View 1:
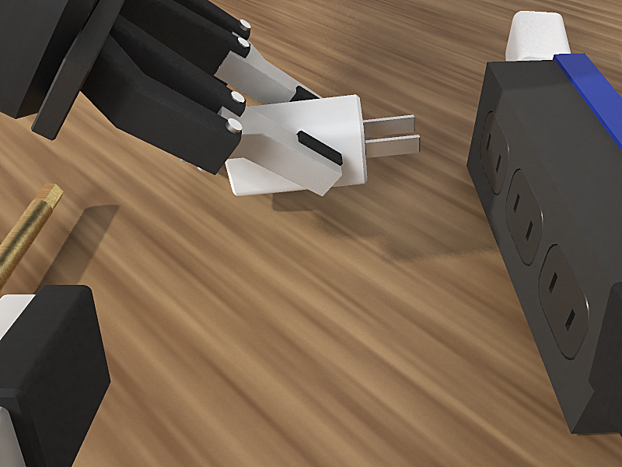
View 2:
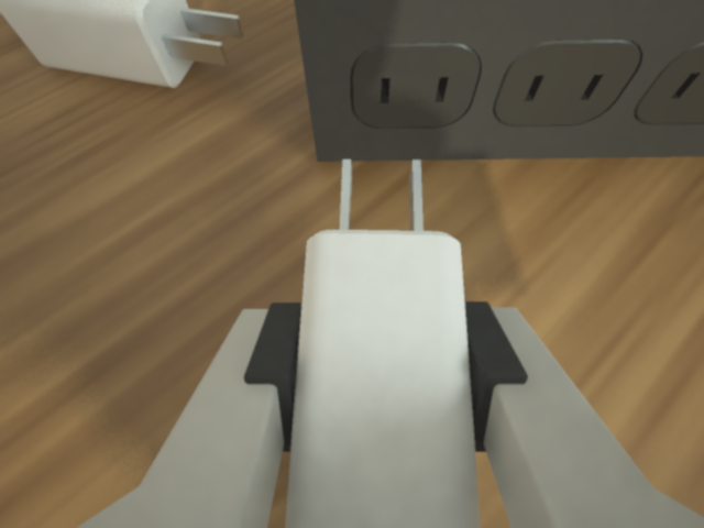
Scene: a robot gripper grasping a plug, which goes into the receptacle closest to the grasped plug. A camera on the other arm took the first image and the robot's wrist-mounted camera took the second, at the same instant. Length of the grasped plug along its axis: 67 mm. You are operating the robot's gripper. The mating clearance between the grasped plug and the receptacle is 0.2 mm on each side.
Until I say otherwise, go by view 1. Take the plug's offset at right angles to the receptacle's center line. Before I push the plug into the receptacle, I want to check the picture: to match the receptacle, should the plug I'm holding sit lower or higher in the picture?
lower

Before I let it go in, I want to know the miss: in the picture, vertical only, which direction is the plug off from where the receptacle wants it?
Up

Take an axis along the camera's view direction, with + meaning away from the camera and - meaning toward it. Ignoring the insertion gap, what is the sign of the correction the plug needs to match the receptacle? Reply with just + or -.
-

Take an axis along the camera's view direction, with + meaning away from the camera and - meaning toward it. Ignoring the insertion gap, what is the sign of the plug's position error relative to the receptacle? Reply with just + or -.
+

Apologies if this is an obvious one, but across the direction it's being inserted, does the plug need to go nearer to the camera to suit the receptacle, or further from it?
nearer

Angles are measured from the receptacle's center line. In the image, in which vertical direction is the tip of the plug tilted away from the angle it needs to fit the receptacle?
Up

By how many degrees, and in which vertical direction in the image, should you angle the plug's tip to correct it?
4° down

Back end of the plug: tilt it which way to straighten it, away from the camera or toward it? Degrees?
Toward the camera, 5°

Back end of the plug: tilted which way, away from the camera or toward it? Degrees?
Away from the camera, 5°

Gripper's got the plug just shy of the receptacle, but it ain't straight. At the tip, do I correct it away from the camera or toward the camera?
Away
